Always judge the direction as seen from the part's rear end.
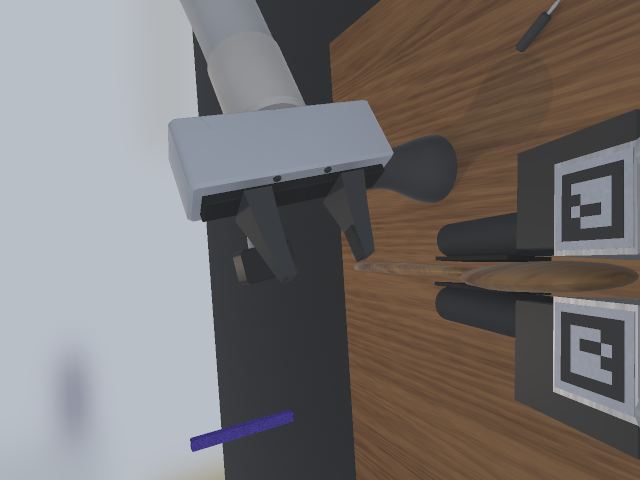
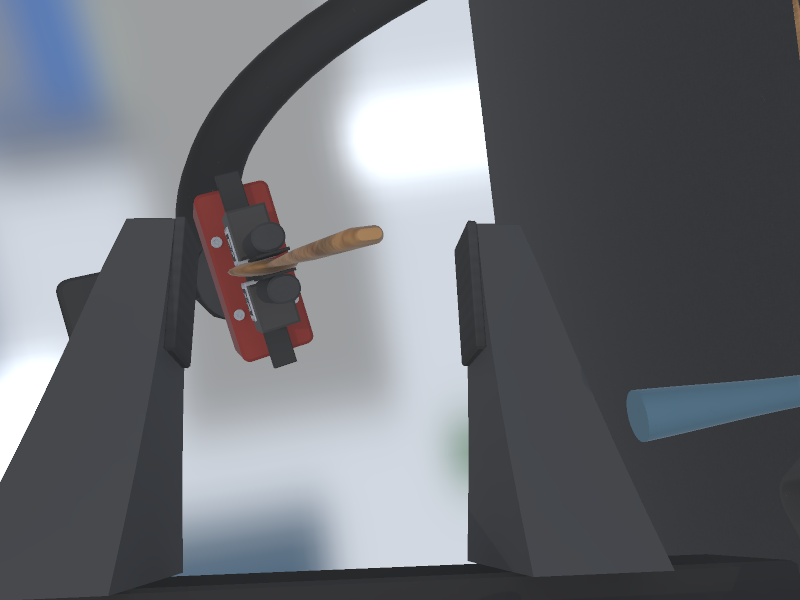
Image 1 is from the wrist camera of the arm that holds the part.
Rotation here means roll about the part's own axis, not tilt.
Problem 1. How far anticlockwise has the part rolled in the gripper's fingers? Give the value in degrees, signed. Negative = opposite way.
+8
